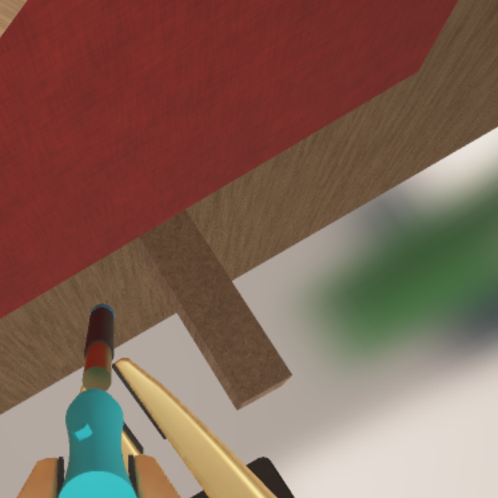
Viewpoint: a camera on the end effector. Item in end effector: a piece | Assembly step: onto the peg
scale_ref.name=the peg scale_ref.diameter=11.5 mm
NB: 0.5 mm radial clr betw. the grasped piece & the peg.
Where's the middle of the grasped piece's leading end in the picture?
(94, 410)

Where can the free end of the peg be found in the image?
(96, 380)

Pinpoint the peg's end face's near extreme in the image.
(98, 366)

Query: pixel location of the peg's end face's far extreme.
(95, 394)

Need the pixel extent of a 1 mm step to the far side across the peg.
2.4

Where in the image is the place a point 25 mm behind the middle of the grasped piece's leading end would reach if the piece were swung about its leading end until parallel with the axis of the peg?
(91, 439)

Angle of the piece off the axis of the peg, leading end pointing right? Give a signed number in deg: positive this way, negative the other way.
-2.2

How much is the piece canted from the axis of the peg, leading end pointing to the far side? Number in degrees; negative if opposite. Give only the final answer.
1.7

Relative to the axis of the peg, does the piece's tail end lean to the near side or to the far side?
near side
